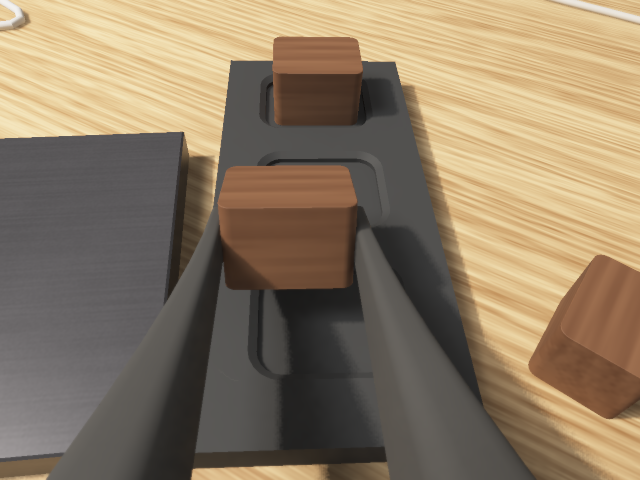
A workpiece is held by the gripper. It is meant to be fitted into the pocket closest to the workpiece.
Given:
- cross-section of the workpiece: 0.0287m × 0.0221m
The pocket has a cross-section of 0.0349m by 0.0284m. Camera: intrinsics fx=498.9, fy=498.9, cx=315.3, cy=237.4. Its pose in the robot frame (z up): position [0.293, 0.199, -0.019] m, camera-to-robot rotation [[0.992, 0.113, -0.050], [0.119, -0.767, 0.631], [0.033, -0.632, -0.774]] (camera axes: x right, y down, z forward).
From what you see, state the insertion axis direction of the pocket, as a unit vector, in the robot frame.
[0.00, 0.00, -1.00]
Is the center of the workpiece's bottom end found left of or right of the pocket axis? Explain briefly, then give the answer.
Bottom at (289, 262), pocket at (329, 315)
Gap along the axis ≈ 9.0 mm
Pushed straight in, it lands at (289, 283)
Its miss has a component of 41.6 px left
Scale that way ≈ 4.03 px/mm
Offset = 41.6 / 4.03 = 10.3 mm
Answer: Left
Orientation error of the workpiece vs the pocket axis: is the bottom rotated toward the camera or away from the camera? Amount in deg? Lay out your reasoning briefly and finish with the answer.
Bottom at (289, 262)
20 mm back along its center line: (288, 185)
If it were straight, that would be at (288, 205)
The difference has a component of 23.7 px away from the camera
At about 3.38 px/mm, that's 23.7 / 3.38 = 7.0 mm
Its rear end leans asin(7.0 / 20) = 20° that way, so its bottom points toward the camera
Answer: Toward, 20 degrees
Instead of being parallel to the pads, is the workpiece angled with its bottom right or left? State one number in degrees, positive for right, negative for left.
0
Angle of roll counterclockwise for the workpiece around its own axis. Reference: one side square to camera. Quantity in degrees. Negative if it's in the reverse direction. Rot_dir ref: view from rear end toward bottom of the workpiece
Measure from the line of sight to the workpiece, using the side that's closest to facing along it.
0
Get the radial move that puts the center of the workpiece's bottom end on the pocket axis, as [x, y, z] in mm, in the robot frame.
[11.1, -7.8, 0.0]
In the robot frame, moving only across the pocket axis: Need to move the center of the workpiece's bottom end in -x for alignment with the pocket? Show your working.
Move right ≈ 10.3 mm, along [1.00, 0.09, 0.00]
Move away from the camera ≈ -8.7 mm, along [-0.09, 1.00, 0.00]
x: 10.3 × 1.0 + -8.7 × -0.09 = 11.1 mm
Answer: No
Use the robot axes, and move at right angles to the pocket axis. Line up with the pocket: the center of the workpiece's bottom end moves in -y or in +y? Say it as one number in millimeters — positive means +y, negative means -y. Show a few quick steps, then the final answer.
Move right ≈ 10.3 mm, along [1.00, 0.09, 0.00]
Move away from the camera ≈ -8.7 mm, along [-0.09, 1.00, 0.00]
y: 10.3 × 0.09 + -8.7 × 1.0 = -7.8 mm
Answer: -7.8
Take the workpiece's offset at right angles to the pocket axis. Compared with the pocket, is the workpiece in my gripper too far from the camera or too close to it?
It's too far from the camera.
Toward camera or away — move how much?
8.7 mm toward the camera.
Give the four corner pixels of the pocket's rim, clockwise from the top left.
(259, 268), (393, 266), (410, 368), (255, 372)
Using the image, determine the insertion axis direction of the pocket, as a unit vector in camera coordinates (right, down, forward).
[-0.03, 0.63, 0.77]
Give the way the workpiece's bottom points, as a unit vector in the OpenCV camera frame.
[-0.01, 0.86, 0.50]
